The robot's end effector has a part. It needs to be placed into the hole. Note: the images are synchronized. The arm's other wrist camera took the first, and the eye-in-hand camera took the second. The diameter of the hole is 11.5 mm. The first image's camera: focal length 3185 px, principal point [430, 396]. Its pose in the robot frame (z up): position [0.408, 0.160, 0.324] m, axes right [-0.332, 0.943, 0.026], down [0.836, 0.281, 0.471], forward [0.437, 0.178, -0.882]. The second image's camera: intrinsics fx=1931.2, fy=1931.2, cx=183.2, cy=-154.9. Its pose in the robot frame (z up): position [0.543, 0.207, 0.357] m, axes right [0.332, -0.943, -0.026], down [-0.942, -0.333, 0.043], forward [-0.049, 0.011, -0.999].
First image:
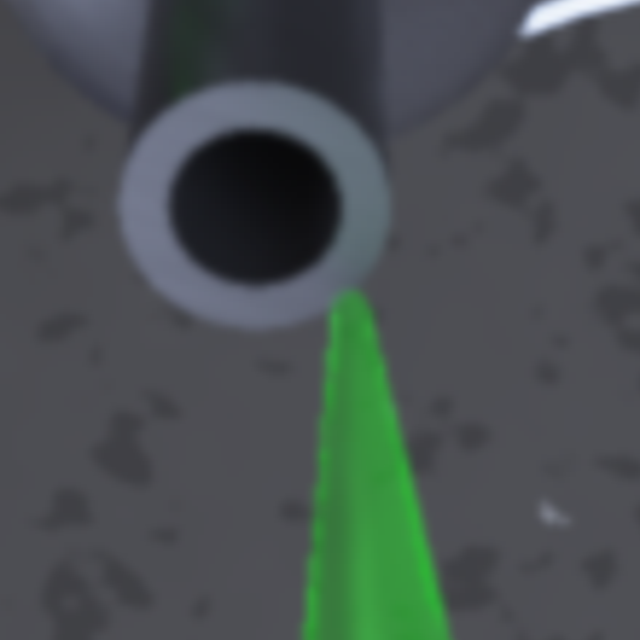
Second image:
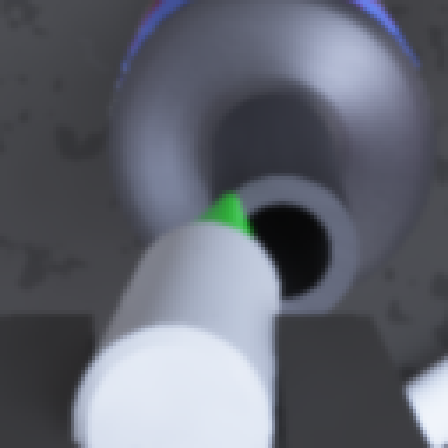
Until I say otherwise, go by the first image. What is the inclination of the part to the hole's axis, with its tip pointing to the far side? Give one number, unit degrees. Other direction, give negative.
-5
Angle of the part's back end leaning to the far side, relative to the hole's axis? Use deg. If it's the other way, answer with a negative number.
5
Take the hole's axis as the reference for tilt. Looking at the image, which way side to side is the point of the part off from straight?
Left
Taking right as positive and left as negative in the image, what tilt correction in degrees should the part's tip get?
2°
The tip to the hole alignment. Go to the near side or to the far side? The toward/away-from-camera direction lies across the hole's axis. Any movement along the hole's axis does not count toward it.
near side
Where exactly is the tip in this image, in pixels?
[350, 305]
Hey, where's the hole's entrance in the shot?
[255, 207]
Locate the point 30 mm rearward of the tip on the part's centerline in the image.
[371, 575]
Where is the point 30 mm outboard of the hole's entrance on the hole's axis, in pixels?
[243, 429]
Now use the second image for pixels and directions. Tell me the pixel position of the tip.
[229, 203]
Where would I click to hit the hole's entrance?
[282, 251]
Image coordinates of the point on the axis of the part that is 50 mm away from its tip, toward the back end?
[208, 285]
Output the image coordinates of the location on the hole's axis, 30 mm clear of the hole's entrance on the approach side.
[289, 326]
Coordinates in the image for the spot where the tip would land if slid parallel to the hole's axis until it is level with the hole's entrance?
[229, 198]
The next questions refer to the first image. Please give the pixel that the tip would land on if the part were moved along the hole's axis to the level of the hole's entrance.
[350, 290]
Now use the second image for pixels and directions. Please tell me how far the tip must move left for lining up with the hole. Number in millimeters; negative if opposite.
-6.1
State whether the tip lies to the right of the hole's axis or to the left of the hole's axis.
left
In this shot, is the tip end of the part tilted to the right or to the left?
It's tilted to the right.
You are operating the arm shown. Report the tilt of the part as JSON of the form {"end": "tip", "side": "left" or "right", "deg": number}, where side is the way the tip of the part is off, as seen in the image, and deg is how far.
{"end": "tip", "side": "right", "deg": 2}
